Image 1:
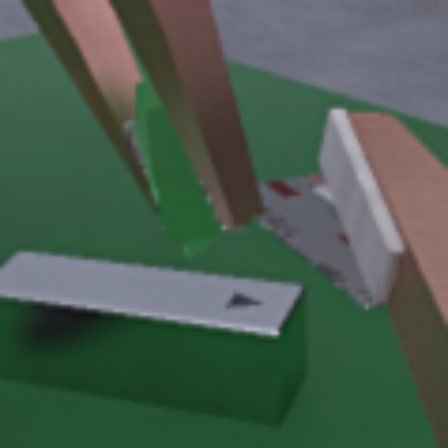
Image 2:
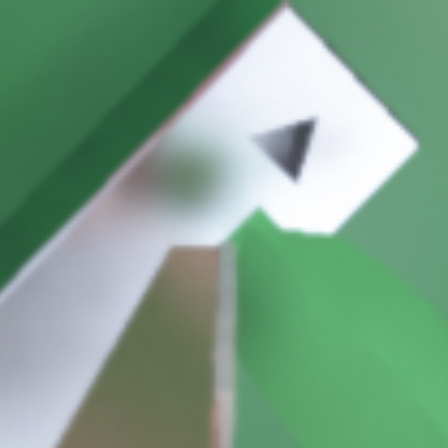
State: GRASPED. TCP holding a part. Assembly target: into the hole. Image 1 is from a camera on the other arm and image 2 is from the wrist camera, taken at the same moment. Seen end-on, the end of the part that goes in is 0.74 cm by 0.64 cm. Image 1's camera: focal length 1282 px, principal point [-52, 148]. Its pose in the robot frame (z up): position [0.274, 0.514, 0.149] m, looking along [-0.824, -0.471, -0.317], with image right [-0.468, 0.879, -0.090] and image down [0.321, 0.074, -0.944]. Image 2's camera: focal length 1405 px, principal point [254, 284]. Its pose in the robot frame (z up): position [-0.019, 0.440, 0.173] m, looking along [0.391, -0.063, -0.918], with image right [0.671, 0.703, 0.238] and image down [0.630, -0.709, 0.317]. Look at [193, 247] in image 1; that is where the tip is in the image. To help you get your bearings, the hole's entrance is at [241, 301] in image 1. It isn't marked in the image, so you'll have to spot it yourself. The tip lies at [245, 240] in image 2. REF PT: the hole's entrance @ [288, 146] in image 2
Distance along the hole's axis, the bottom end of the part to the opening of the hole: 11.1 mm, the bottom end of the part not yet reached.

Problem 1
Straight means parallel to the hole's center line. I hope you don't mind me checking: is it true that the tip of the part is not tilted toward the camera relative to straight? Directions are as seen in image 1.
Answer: Yes

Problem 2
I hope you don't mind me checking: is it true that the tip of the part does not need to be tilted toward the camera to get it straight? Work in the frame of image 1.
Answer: No

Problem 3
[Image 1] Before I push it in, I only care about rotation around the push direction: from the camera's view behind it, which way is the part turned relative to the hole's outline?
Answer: Counterclockwise

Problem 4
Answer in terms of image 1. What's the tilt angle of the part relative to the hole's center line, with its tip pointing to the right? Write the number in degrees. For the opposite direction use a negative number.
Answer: 6

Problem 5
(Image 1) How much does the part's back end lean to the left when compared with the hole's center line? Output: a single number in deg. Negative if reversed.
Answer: 6

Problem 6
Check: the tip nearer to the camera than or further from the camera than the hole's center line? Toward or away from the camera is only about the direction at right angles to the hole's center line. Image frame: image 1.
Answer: Further
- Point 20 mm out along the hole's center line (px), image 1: [240, 213]
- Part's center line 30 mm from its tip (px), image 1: [173, 135]
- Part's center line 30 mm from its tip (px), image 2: [399, 408]
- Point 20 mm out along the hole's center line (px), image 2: [342, 193]
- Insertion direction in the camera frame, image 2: [-0.24, -0.32, 0.92]
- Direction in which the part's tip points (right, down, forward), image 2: [-0.45, -0.51, 0.73]
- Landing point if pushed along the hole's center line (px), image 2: [222, 211]
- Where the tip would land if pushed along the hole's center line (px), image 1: [195, 294]
